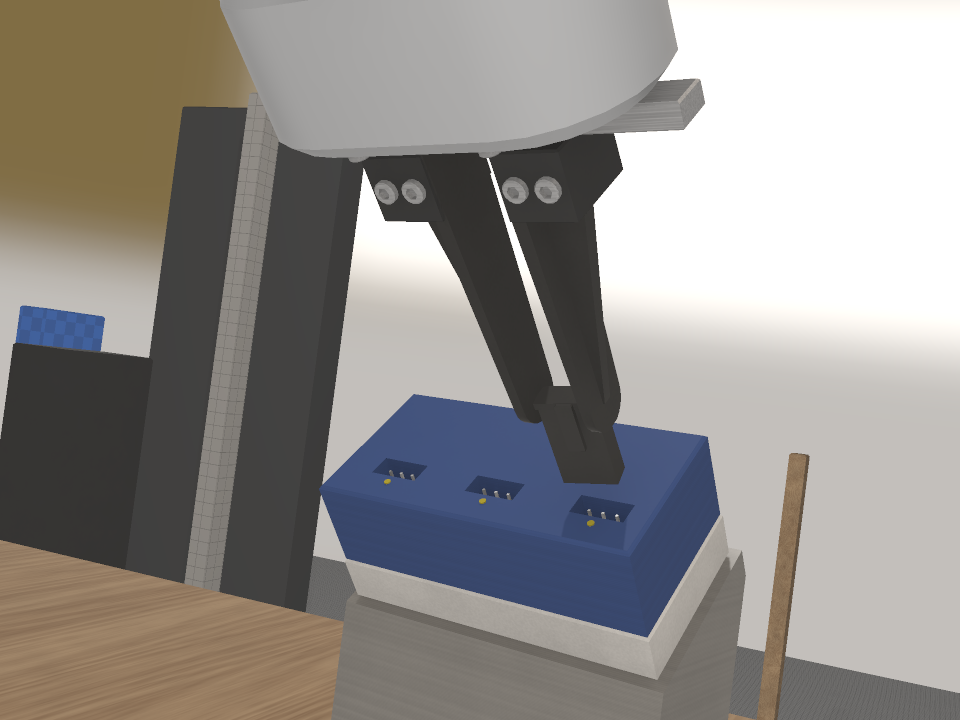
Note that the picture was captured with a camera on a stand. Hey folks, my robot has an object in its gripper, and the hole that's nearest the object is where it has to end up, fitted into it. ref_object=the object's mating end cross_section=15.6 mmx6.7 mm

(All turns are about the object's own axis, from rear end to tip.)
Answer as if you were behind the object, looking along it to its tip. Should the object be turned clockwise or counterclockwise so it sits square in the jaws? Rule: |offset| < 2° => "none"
clockwise
